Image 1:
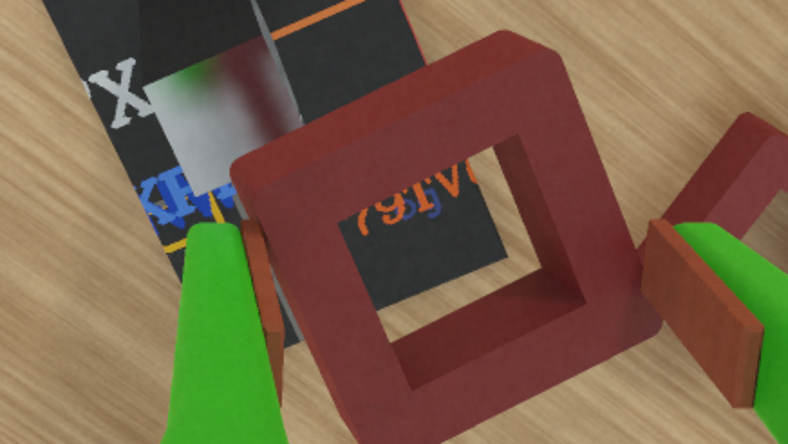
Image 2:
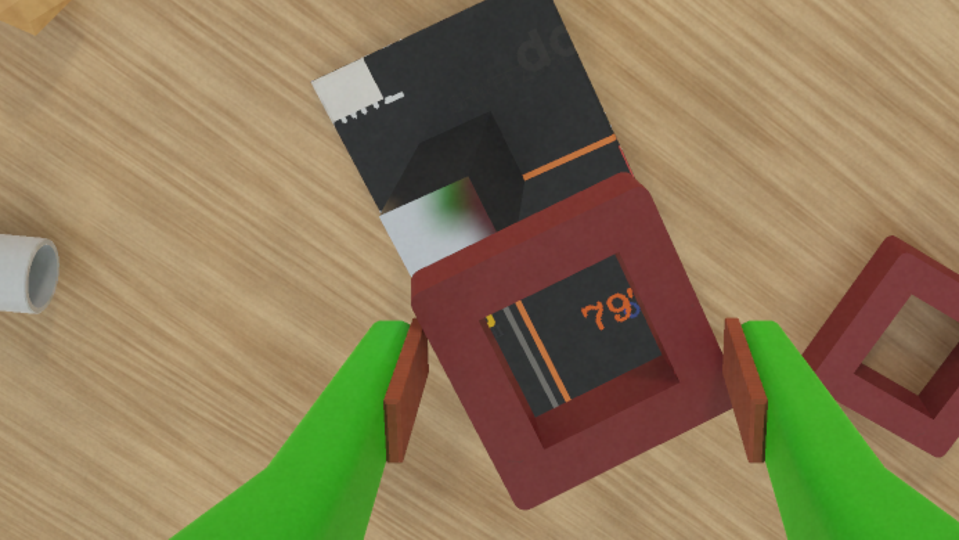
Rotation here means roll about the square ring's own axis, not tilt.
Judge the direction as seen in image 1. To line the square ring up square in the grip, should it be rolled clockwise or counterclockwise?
clockwise

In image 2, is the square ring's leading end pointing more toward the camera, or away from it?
away

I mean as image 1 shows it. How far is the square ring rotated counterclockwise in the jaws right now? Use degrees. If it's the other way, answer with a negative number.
25

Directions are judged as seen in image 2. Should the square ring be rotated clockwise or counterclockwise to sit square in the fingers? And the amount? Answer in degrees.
clockwise, 25°

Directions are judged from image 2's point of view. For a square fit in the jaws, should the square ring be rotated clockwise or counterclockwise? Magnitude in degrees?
clockwise, 25°
